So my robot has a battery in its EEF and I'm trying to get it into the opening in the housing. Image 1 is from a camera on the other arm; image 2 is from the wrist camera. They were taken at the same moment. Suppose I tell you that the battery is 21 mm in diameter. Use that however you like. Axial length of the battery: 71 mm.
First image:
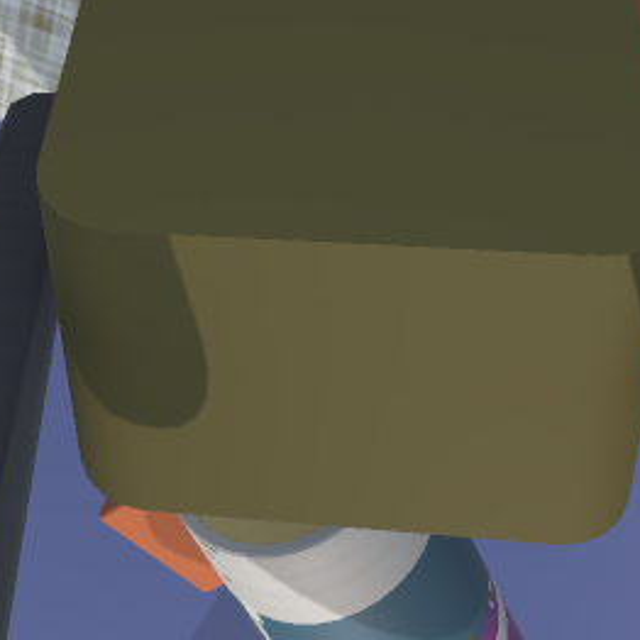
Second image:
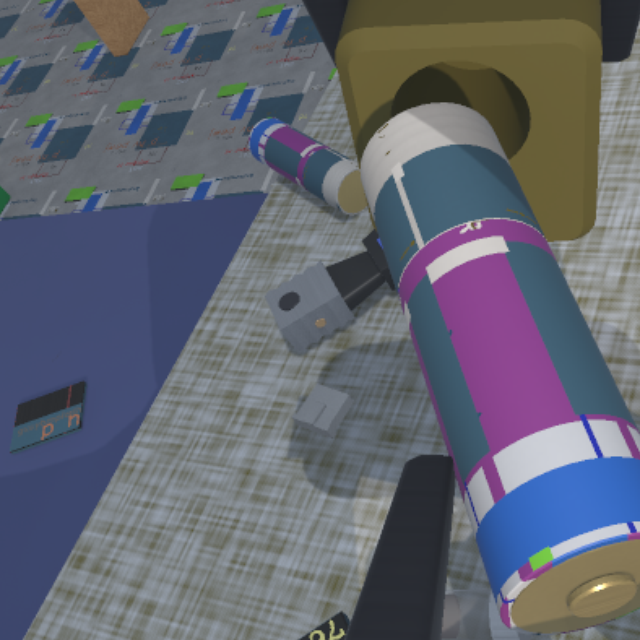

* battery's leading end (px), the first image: (279, 437)
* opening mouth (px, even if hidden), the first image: (327, 366)
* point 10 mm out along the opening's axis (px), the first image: (327, 443)
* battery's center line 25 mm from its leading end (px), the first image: (376, 600)
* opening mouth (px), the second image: (460, 120)
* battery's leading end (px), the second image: (429, 161)
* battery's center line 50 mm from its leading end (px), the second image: (536, 431)
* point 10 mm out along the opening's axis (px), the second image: (455, 163)
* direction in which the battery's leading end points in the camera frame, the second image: [-0.25, -0.74, 0.62]
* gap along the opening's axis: 9.5 mm
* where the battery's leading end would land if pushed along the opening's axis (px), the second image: (434, 120)
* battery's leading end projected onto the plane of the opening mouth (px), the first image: (276, 364)
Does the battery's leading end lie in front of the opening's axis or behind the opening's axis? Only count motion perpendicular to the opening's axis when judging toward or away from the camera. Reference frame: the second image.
behind
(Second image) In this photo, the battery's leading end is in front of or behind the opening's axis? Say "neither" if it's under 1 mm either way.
neither
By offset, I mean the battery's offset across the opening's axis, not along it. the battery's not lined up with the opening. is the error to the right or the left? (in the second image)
to the left
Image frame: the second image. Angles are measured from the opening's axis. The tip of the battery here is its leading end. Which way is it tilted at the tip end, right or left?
left
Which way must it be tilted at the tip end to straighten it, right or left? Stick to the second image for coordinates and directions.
right
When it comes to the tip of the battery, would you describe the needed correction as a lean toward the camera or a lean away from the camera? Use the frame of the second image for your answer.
Toward
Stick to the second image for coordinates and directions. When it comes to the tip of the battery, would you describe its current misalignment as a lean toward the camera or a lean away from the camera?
Away
